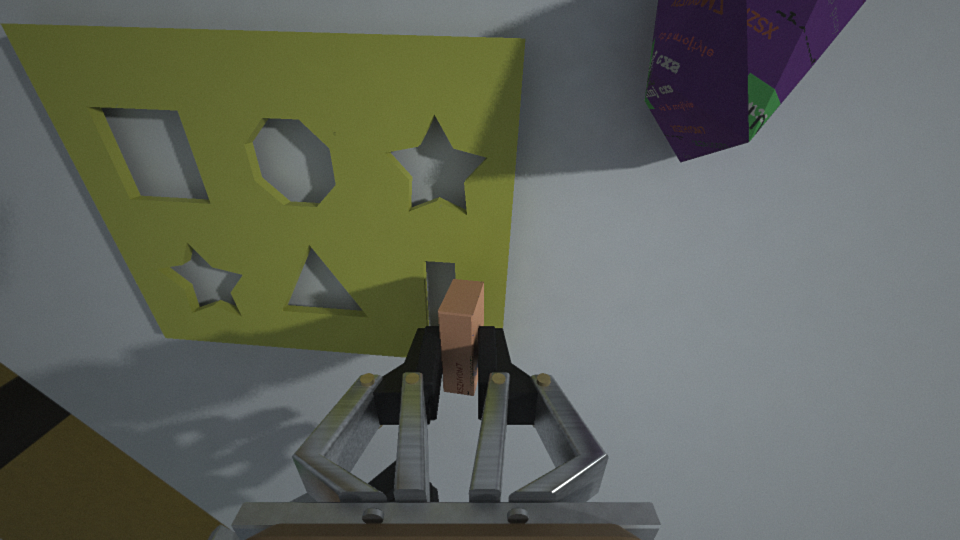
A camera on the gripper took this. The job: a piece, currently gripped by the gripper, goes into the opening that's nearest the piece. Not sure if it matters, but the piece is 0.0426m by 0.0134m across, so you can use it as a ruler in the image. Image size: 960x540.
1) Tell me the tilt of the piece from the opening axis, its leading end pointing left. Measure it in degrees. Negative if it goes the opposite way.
-5

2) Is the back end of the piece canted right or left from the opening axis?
left

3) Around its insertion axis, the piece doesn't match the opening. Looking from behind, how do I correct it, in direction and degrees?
Clockwise by 2°

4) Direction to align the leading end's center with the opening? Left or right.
left

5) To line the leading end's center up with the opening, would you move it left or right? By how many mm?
left, 15.6 mm

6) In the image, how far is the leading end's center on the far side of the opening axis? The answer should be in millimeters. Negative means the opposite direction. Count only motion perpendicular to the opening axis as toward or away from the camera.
-4.0

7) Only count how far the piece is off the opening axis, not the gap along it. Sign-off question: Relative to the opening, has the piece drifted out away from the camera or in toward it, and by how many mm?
In toward the camera, 4.0 mm
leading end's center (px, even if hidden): [469, 319]
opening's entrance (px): [440, 301]
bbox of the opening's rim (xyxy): [422, 260, 455, 337]
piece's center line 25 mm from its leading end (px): [456, 357]
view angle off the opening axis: 36°
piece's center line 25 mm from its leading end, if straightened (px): [462, 357]
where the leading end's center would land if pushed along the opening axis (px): [472, 302]
